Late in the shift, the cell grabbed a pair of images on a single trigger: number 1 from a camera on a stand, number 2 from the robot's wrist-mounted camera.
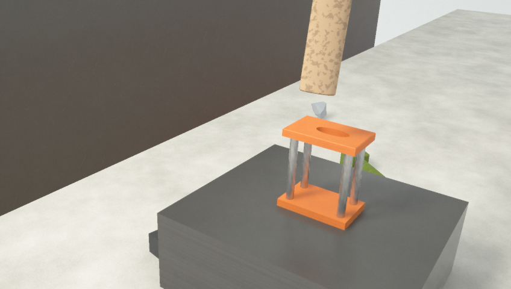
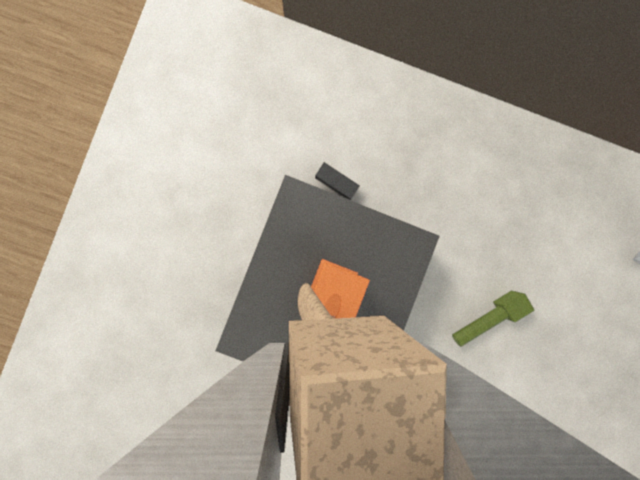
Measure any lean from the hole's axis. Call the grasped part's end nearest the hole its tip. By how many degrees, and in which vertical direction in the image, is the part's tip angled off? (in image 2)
3° up
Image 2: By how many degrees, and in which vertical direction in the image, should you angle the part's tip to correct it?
3° down
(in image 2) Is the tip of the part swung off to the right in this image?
No.
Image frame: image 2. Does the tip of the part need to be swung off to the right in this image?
Yes.
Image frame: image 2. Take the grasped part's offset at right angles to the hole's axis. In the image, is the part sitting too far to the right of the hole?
No
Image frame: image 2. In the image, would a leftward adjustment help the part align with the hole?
No
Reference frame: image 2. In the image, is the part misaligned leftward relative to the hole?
Yes
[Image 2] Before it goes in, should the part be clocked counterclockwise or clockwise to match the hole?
clockwise
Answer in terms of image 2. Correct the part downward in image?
Yes
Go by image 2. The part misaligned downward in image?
No
